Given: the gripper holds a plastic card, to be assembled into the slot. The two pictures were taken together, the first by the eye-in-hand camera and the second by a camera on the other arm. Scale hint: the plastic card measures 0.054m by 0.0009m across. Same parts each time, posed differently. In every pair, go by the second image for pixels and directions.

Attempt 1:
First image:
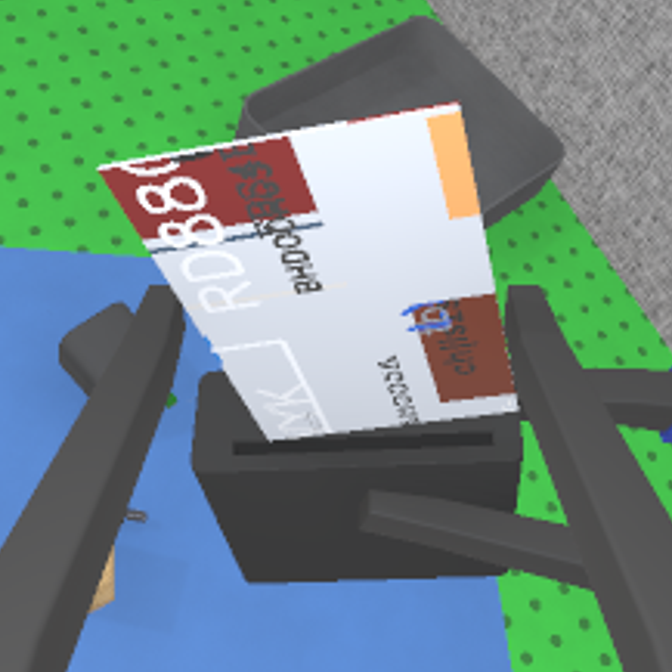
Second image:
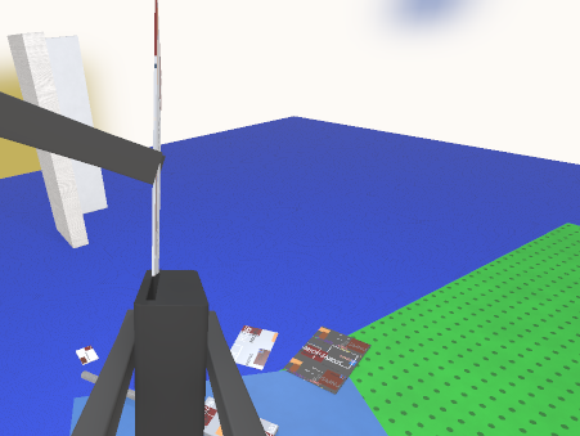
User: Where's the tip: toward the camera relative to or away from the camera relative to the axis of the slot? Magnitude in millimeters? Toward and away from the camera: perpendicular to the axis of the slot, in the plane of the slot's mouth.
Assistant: 6.6 mm toward
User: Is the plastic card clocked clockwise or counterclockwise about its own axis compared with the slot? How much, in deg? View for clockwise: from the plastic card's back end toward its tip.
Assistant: 0 degrees
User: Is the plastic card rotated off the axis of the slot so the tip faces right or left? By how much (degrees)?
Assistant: 1 degree left
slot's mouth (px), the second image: [154, 284]

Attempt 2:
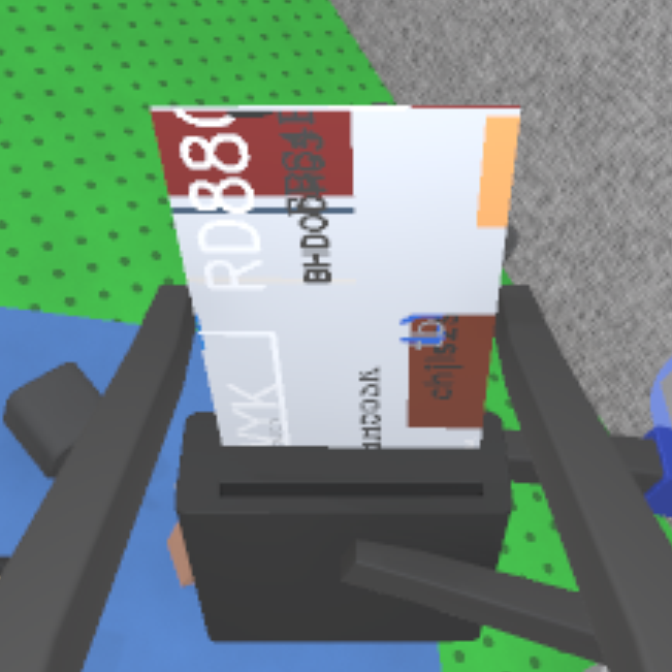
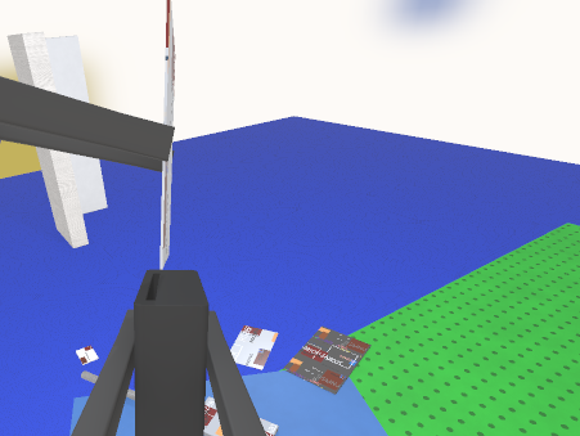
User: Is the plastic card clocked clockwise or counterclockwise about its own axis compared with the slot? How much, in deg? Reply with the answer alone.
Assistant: 2 degrees clockwise
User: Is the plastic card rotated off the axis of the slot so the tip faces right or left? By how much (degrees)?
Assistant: 1 degree left
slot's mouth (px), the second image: [154, 284]

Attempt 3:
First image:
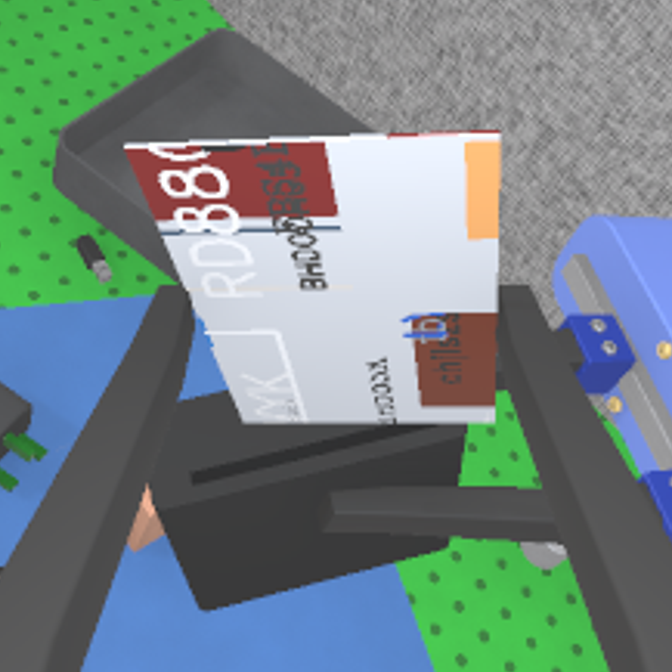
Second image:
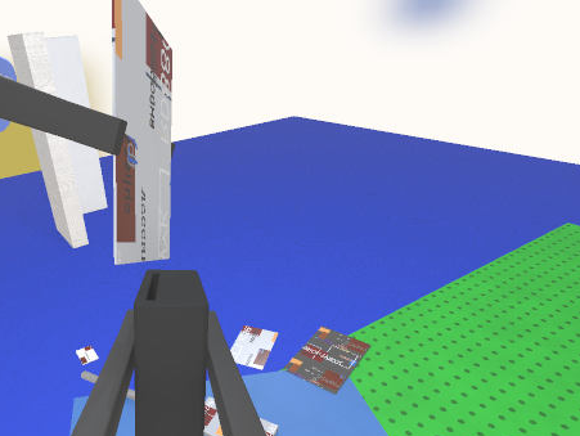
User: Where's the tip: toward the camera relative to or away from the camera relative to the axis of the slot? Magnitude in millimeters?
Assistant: 11.1 mm toward
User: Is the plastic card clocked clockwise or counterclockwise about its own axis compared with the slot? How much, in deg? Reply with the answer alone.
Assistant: 18 degrees clockwise
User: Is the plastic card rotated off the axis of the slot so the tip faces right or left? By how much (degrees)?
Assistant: 0 degrees
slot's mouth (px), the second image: [154, 284]
